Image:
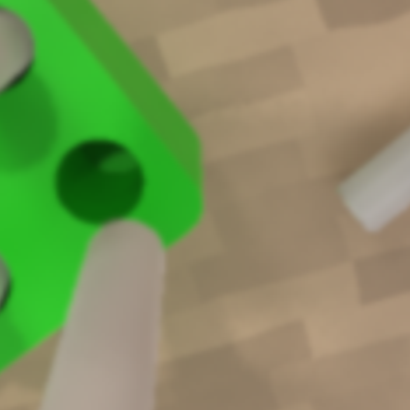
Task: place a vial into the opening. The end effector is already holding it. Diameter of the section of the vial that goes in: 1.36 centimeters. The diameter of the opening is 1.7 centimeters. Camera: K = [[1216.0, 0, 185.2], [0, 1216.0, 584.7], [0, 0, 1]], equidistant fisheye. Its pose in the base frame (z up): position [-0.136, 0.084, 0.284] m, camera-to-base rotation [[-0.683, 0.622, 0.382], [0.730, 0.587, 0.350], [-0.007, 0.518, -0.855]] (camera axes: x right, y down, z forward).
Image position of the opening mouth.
[99, 182]
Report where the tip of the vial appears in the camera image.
[126, 256]
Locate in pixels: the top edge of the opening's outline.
[98, 138]
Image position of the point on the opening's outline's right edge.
[144, 181]
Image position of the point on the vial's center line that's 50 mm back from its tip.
[107, 354]
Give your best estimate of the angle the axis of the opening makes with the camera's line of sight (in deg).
13°
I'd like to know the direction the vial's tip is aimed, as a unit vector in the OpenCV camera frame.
[0.01, -0.52, 0.86]
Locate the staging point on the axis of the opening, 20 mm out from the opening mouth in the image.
[90, 206]
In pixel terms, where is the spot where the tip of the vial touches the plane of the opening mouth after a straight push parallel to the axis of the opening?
[130, 231]
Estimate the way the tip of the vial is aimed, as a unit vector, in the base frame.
[0.00, 0.00, -1.00]
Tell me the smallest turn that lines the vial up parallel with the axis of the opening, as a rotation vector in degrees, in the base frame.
[0, 0, 0]
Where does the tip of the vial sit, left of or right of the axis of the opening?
right
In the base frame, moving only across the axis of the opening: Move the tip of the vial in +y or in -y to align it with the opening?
-y
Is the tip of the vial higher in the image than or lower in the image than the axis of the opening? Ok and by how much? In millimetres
lower, 9.7 mm
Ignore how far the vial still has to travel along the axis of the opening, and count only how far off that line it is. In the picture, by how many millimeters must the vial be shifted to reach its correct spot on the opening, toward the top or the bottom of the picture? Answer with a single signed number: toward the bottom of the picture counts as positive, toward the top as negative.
-9.7 mm
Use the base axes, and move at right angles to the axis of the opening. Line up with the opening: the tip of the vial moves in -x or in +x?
-x
